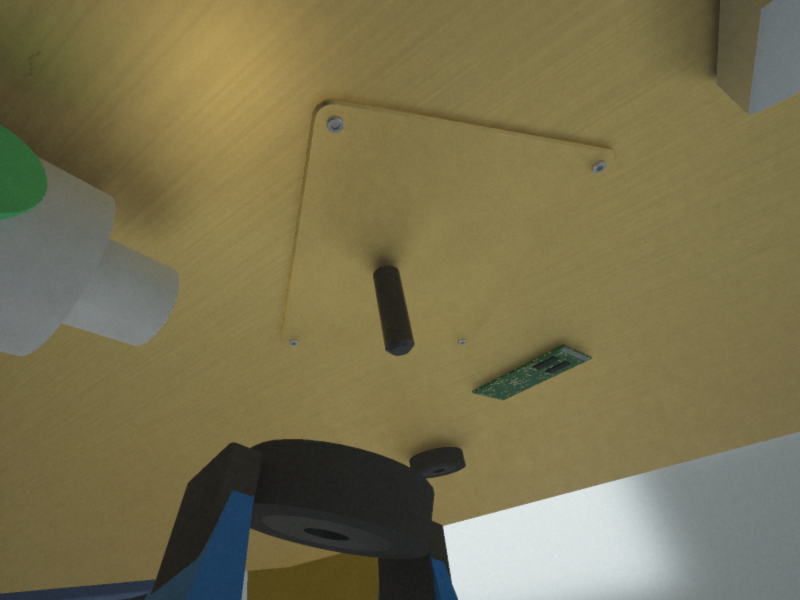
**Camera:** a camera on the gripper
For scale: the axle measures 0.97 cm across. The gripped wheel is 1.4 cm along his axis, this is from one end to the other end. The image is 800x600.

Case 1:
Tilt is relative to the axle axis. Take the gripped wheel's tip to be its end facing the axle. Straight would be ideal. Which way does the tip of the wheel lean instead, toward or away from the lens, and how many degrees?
Away from the lens, 5°
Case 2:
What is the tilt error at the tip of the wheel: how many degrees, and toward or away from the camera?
5° away from the camera
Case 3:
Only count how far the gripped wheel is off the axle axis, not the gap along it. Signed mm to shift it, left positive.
-22.2 mm
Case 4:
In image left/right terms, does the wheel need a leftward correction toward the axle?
No
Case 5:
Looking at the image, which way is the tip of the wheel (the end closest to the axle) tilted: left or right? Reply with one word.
right
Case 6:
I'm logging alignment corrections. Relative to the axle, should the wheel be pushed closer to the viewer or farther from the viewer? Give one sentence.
It should be pushed farther from the viewer.
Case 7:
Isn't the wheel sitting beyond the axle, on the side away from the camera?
No
